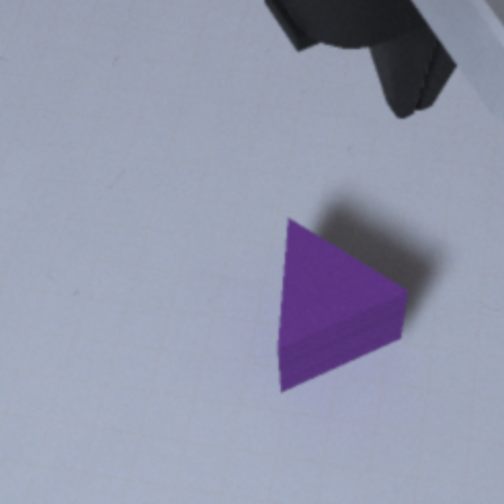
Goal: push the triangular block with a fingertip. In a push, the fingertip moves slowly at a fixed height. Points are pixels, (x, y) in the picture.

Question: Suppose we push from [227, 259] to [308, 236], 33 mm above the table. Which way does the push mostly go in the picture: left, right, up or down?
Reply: right

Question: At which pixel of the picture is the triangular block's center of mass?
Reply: [324, 309]

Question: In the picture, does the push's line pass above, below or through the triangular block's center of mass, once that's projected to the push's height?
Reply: Above it

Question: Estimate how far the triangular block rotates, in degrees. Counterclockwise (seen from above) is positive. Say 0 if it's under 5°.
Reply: -31
